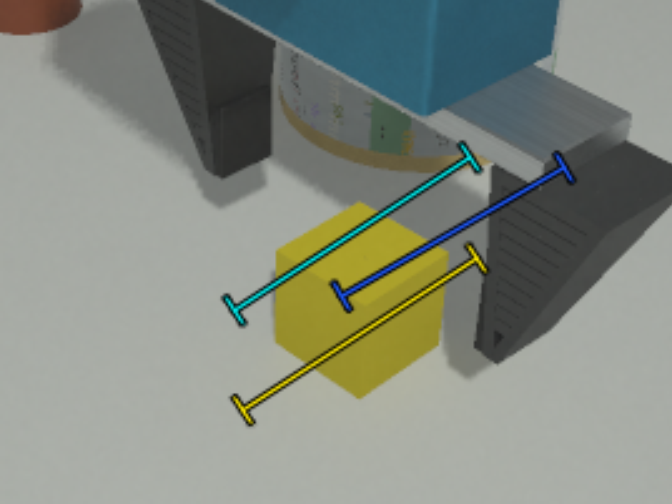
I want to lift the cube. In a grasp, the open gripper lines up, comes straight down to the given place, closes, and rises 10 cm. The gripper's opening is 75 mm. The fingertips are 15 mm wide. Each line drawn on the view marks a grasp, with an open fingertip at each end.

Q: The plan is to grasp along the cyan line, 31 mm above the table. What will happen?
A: The fingers miss it, and close on air.
